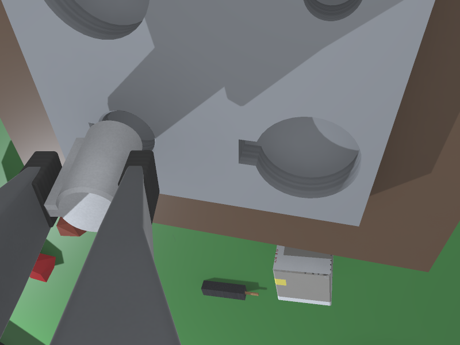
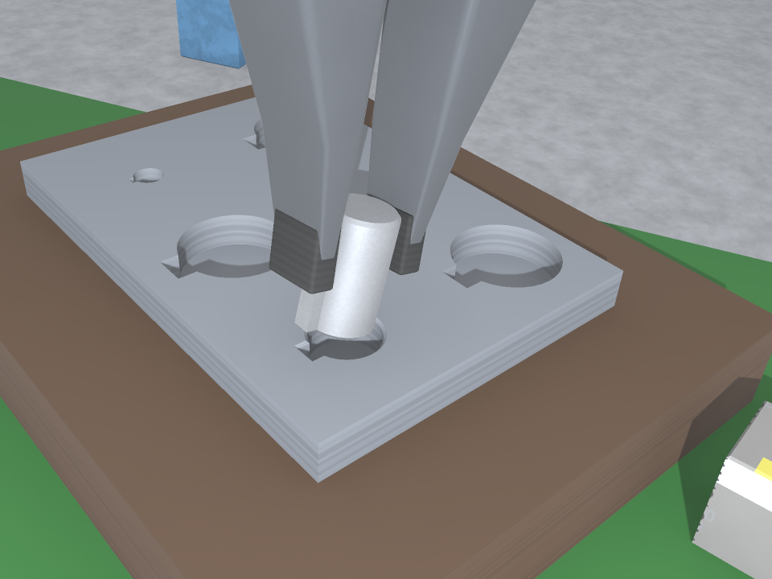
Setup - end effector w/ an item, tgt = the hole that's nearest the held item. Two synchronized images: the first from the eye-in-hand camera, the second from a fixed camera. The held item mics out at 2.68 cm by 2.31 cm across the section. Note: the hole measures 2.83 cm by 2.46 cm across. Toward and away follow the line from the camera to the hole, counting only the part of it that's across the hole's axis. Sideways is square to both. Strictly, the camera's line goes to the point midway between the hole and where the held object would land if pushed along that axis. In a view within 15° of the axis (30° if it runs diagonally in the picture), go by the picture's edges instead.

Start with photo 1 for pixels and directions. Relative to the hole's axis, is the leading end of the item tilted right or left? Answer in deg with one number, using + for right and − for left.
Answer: -10.5

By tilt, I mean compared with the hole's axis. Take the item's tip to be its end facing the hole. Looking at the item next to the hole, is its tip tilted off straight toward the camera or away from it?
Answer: Its tip is tilted off away from the camera.
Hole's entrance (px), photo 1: (126, 136)
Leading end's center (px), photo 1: (115, 141)
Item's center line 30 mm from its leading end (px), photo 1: (96, 192)
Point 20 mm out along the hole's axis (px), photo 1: (105, 166)
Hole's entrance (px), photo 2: (345, 332)
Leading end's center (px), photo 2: (337, 321)
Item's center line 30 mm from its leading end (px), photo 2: (357, 237)
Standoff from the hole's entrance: 5.4 mm
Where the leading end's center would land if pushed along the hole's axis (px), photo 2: (337, 334)
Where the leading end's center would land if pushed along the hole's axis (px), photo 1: (120, 133)

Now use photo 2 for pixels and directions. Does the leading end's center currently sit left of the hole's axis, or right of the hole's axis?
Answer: Left

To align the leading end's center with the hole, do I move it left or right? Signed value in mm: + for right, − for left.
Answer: 2.7
